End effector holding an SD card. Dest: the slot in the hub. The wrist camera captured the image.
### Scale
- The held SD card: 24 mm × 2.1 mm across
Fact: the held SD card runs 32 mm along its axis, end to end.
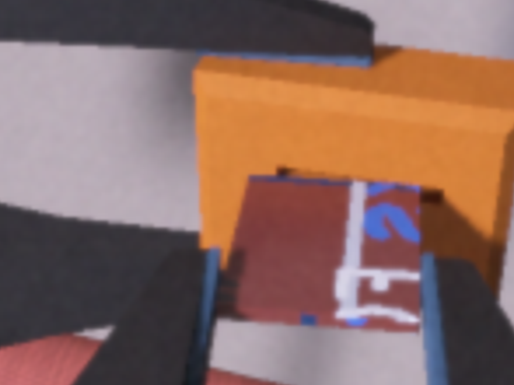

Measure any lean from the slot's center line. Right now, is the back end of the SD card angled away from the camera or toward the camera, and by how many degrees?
Toward the camera, 5.4 degrees
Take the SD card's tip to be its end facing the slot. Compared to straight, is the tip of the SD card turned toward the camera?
No
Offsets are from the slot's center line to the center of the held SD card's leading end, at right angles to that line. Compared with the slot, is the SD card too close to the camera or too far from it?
Too close
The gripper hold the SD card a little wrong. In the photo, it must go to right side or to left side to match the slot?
Right side
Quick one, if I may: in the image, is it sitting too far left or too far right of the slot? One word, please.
left
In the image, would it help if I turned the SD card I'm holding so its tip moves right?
Yes
